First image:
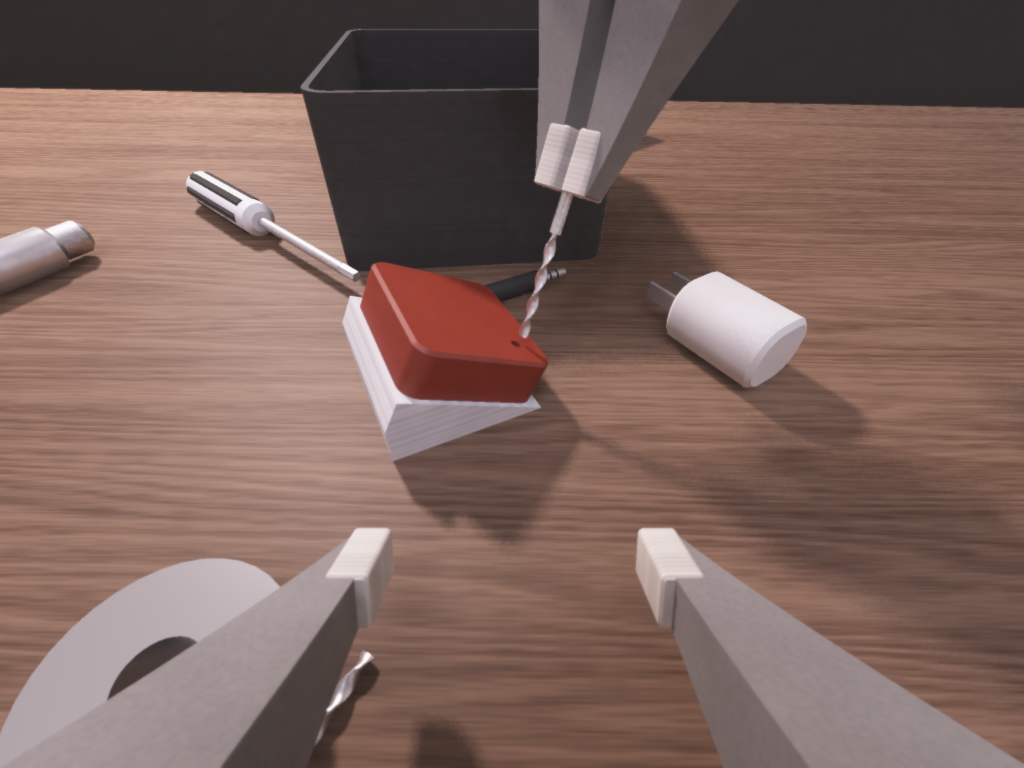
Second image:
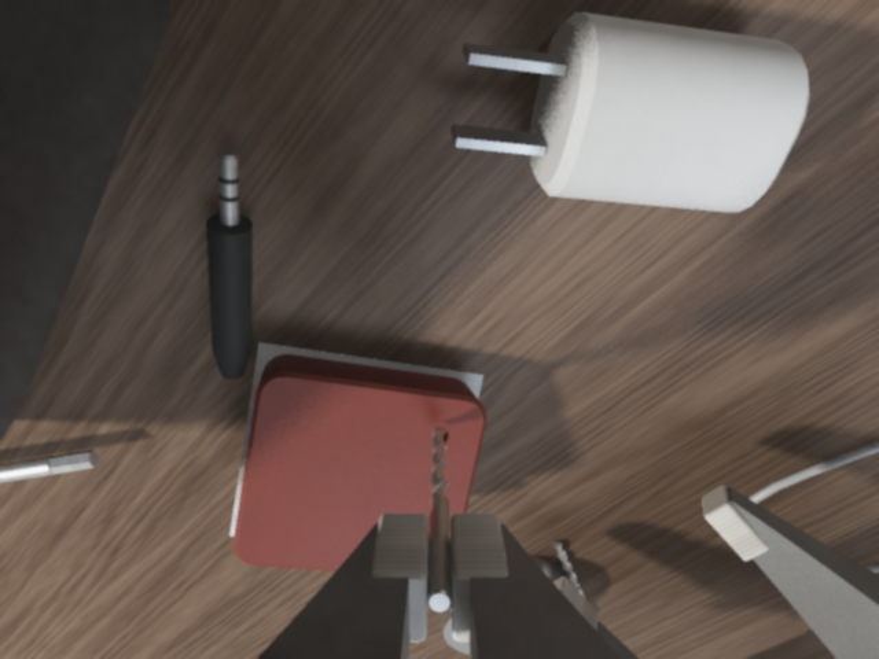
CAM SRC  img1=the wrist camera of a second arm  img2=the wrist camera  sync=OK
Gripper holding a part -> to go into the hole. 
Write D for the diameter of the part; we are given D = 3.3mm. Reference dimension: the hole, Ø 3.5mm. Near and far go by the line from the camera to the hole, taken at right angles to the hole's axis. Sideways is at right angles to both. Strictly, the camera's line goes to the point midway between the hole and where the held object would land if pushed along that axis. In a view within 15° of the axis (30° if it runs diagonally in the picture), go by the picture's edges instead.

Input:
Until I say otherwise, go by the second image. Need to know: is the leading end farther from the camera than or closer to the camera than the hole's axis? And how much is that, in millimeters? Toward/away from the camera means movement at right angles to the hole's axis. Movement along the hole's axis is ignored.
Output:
Closer, 3 mm
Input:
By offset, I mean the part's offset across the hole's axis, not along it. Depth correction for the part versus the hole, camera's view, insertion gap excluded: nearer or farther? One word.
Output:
farther
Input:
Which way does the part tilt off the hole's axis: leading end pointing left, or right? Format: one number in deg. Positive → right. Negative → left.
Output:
+10
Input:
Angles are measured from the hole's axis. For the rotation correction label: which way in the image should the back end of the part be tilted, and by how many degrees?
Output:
Right, 10°
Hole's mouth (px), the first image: [516, 344]
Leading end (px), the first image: [522, 336]
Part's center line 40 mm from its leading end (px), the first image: [564, 202]
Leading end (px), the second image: [439, 430]
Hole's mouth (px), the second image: [441, 436]
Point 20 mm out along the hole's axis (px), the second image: [462, 476]
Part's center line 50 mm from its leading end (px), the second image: [439, 570]
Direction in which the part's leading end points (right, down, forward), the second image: [0.00, -0.22, 0.97]
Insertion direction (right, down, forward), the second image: [-0.20, -0.21, 0.96]
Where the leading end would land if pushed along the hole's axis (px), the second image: [437, 426]
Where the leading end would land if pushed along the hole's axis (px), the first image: [519, 342]
